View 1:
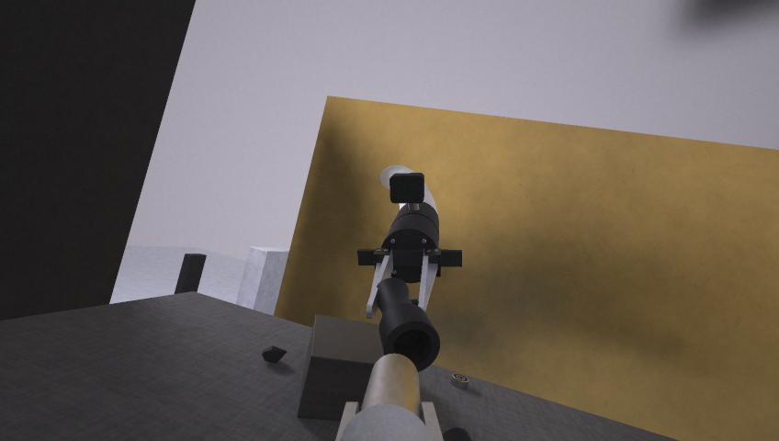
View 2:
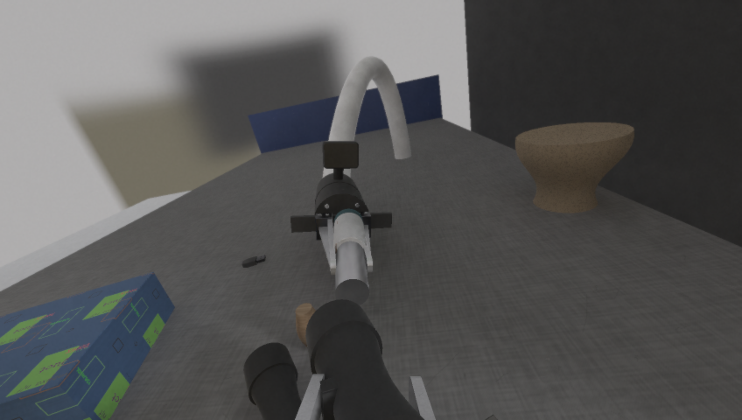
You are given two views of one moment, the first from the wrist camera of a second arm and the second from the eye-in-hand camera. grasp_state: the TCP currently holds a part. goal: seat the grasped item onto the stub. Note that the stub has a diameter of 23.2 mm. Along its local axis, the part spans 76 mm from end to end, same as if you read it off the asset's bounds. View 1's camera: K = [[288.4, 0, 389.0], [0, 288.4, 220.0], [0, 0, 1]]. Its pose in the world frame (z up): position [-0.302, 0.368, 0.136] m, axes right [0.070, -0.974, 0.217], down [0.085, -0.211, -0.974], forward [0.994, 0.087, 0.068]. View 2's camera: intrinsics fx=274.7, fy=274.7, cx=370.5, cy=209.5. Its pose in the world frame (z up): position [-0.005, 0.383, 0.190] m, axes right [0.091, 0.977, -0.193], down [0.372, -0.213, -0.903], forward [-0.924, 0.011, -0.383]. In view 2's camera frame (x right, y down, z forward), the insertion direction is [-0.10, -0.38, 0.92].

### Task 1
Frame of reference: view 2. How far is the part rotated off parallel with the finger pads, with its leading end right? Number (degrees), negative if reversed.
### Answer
-19

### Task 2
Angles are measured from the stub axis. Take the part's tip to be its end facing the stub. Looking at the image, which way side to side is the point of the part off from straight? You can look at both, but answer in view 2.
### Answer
Left

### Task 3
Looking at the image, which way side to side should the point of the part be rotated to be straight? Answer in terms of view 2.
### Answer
Right

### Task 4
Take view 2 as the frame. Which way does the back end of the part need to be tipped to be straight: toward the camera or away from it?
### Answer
The back end needs to be tipped away from the camera.

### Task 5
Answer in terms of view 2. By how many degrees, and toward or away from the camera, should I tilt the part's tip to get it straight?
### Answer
15 degrees, toward the camera.

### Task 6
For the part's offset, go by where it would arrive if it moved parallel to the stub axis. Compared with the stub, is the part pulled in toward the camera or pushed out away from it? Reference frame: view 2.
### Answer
Pulled in

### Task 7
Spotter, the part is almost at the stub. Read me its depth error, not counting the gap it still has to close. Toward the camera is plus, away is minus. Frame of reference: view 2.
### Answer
+3 mm
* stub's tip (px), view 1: [394, 378]
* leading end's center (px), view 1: [412, 347]
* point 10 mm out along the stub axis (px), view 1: [395, 369]
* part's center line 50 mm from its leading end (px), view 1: [397, 308]
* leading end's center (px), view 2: [337, 329]
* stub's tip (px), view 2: [352, 293]
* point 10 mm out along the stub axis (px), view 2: [352, 303]
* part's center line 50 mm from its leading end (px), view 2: [364, 398]
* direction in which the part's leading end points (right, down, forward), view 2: [-0.32, -0.11, 0.94]
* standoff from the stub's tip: 34 mm
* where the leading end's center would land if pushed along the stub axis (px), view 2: [338, 290]
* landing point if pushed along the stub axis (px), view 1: [413, 372]

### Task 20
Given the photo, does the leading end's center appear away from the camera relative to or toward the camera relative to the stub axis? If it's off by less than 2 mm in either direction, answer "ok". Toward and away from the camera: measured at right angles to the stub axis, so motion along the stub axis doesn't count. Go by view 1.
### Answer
toward

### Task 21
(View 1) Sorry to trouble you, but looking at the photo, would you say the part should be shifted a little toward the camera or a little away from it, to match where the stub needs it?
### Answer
away
